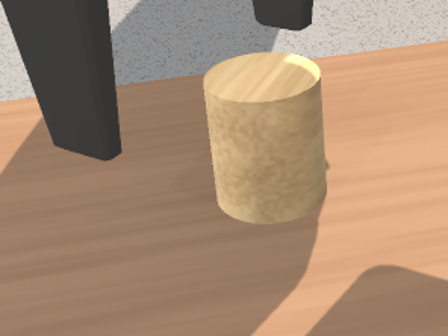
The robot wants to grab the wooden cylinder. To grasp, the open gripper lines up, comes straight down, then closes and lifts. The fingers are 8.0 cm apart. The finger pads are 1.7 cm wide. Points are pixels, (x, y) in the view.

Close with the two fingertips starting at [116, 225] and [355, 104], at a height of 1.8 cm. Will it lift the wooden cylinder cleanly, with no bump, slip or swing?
Yes
